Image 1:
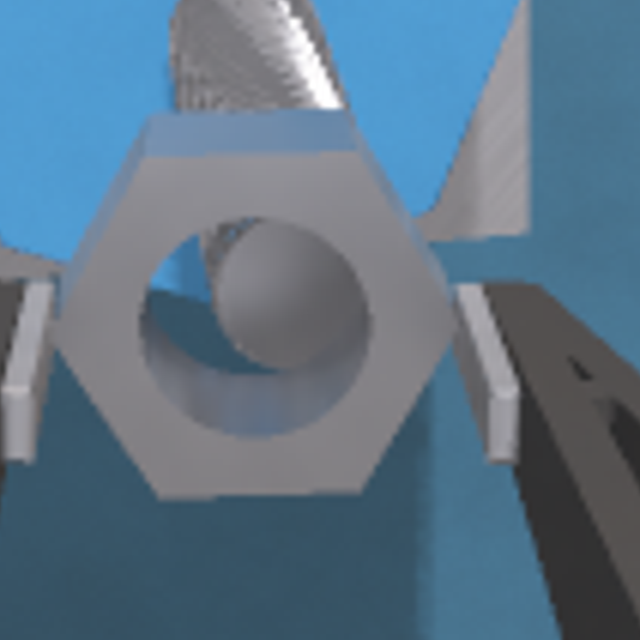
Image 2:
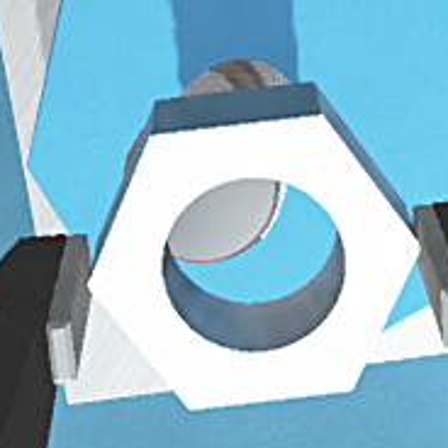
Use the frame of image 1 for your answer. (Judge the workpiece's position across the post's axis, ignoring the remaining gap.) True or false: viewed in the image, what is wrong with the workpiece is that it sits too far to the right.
False

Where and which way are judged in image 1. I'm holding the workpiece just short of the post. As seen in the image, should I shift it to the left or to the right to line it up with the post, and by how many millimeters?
To the right, 4.1 mm

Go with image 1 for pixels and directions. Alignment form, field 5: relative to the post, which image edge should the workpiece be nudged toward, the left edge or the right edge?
Right edge

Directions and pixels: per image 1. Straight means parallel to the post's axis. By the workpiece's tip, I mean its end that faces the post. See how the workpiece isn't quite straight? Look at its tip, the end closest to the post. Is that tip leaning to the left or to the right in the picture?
Right

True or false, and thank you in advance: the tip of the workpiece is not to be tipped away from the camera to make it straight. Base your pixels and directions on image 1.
True

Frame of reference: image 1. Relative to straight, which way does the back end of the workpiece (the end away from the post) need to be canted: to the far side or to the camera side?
Far side

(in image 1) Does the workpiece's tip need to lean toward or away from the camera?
It needs to lean toward the camera.

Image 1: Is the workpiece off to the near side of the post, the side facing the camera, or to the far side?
near

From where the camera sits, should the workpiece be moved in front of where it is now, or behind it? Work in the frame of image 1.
behind

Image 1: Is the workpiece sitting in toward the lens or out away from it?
in
